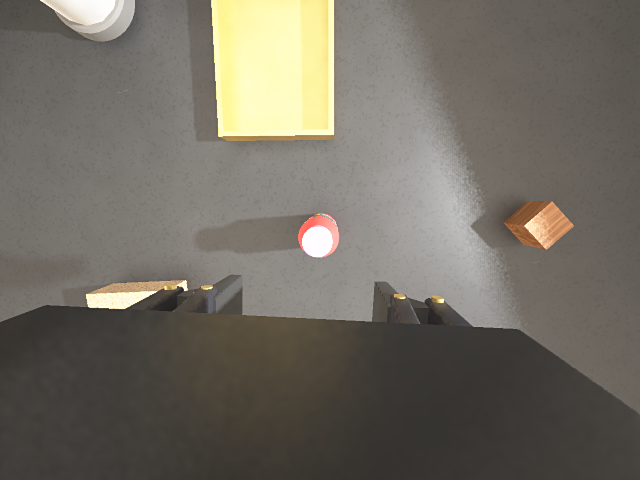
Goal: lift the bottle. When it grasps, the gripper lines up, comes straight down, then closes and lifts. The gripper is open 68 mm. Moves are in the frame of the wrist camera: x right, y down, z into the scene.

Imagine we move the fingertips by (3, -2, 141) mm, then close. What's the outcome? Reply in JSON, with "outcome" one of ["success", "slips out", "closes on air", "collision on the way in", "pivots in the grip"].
{"outcome": "closes on air"}
